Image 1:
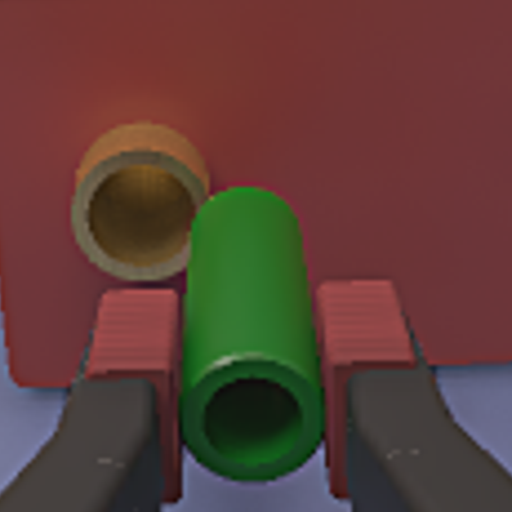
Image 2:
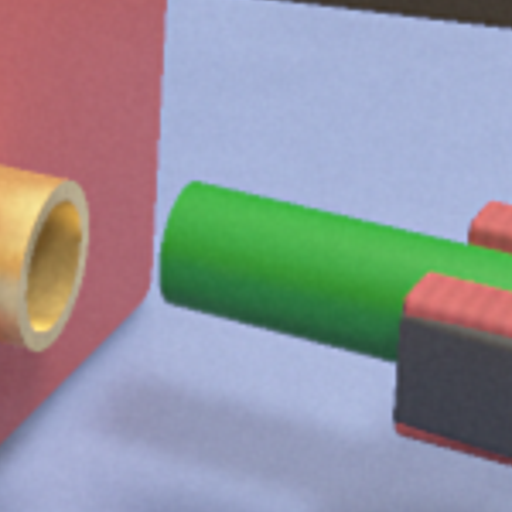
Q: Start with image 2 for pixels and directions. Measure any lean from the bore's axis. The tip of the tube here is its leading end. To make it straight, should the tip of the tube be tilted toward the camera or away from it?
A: The tip should be tilted 2° toward the camera.

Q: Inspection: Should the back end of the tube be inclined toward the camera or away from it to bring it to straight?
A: The back end should be inclined 2° away from the camera.

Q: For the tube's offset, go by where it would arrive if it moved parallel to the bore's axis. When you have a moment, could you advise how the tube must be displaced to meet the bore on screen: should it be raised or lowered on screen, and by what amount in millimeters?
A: Lowered, 5.8 mm

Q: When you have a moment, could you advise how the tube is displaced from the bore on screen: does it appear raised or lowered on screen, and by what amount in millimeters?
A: Raised, 5.8 mm

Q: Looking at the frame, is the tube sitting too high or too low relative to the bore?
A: Too high

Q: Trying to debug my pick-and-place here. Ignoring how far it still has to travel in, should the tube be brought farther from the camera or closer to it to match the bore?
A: Closer

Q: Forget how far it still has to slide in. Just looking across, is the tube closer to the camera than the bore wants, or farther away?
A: farther away
